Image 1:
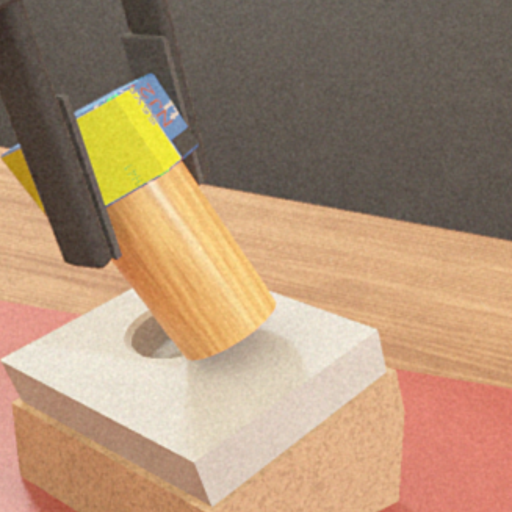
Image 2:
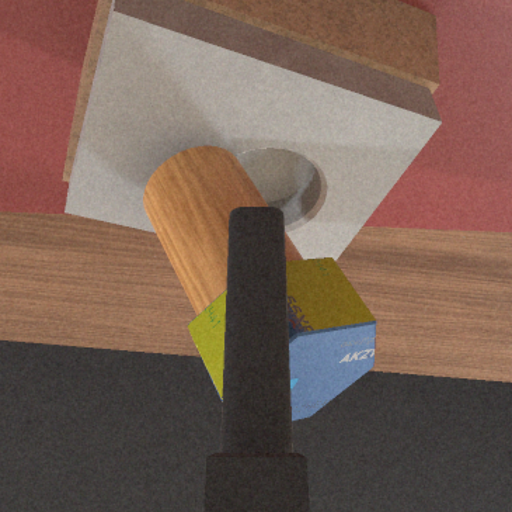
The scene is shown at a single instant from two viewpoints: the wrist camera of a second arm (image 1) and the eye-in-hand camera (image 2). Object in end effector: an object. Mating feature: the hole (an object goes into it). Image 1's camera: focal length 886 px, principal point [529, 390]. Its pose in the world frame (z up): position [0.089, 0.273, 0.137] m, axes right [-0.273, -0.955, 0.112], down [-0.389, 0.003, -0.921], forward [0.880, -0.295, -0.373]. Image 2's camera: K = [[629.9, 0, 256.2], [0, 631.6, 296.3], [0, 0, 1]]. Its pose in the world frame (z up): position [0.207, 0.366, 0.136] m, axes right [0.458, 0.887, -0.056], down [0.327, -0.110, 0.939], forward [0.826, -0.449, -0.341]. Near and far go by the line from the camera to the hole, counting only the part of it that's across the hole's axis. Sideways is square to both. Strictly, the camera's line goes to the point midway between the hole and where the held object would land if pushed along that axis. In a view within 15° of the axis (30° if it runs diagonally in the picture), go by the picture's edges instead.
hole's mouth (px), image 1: [186, 324]
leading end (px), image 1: [230, 328]
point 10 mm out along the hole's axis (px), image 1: [175, 293]
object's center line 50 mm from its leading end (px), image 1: [111, 162]
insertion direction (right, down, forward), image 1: [0.07, 0.79, 0.60]
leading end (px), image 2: [194, 189]
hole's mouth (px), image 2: [266, 195]
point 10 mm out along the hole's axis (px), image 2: [269, 221]
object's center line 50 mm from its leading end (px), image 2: [277, 334]
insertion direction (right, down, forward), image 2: [-0.07, -0.80, 0.60]
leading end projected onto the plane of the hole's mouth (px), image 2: [193, 176]
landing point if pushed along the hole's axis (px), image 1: [236, 344]
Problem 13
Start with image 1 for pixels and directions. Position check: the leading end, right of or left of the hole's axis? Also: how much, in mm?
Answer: right, 11 mm
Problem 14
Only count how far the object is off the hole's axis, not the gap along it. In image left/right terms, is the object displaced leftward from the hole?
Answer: No
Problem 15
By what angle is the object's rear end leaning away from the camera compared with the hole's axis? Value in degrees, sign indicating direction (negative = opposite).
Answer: 14
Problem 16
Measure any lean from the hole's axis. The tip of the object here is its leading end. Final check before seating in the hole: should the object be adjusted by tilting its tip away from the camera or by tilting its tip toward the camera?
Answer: It should be adjusted by tilting its tip 14° away from the camera.
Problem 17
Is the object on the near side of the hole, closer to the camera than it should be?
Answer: Yes
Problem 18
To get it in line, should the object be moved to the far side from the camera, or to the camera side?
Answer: To the far side from the camera, 19 mm.
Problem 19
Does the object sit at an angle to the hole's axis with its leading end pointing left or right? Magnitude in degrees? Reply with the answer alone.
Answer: right, 16 deg
